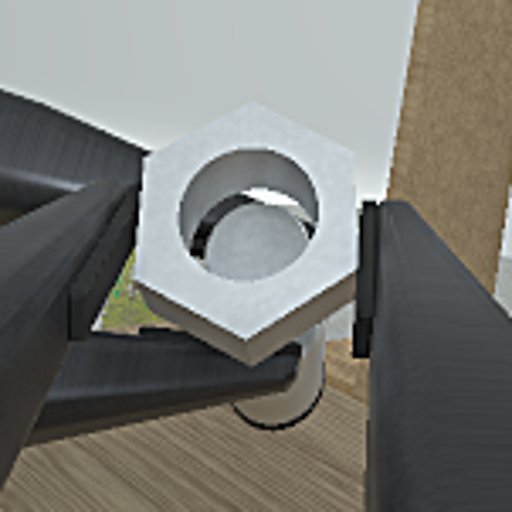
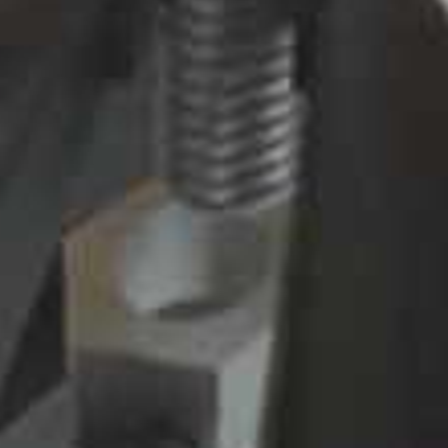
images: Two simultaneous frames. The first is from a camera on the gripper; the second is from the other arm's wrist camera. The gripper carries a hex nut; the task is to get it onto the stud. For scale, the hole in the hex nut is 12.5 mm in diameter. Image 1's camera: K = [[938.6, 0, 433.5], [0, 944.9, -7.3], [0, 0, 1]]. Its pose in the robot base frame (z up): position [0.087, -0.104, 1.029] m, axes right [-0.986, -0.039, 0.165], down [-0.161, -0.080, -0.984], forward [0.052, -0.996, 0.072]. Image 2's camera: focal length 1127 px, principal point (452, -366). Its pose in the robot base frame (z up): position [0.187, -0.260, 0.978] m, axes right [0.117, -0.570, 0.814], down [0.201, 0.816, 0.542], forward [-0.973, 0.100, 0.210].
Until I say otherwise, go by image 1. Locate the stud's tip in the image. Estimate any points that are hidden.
(257, 252)
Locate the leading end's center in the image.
(254, 249)
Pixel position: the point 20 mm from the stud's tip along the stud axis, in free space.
(247, 180)
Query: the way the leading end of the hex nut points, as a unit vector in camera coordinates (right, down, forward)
[-0.11, 0.56, 0.82]
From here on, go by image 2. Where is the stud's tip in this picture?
(233, 164)
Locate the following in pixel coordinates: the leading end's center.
(194, 257)
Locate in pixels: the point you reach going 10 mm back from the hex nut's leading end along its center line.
(190, 356)
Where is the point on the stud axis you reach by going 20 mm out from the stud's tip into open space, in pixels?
(223, 369)
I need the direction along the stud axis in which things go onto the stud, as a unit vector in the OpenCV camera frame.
[0.09, -0.96, -0.25]
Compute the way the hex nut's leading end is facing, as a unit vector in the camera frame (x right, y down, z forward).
[0.09, -0.96, -0.25]
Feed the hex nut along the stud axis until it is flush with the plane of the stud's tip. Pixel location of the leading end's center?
(198, 156)
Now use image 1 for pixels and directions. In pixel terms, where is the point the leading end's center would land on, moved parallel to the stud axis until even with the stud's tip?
(259, 279)
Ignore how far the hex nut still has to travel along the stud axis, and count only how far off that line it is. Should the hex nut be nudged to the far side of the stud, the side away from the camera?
Yes
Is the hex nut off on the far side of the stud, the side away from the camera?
No
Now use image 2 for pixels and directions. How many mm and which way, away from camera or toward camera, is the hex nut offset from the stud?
1 mm away from the camera.
